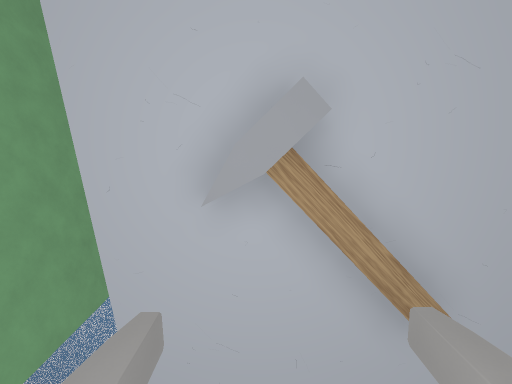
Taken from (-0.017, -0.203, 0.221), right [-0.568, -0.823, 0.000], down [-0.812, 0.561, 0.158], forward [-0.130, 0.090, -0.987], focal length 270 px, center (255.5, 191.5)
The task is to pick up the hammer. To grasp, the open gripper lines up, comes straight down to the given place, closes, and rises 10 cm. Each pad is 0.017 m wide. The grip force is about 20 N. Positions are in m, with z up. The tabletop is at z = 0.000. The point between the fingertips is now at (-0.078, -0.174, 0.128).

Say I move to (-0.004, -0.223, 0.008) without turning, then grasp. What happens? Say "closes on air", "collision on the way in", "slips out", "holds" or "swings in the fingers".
swings in the fingers

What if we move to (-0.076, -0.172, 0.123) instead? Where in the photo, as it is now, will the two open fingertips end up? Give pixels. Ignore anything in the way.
(157, 319) and (394, 315)

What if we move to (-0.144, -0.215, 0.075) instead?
(314, 318) and (473, 315)
